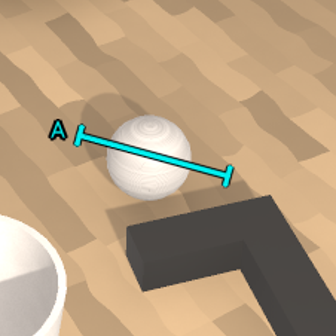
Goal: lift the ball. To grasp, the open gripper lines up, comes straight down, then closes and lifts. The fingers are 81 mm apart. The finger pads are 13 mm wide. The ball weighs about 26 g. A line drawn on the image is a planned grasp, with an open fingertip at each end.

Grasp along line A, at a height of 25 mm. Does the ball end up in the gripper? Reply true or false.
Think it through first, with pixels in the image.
Open fingertips: (79, 135) and (227, 176)
Way in: clear.
The fingers overlap it by 19 mm from their tips.
Width at the pads: 42 mm
Once gripped, the pads press on it about 10° from head-on.
Weight: about 26 g
Center of mass: (148, 157), 1 mm horizontally from the middle of where it's gripped
The pads can hold that.
Answer: true
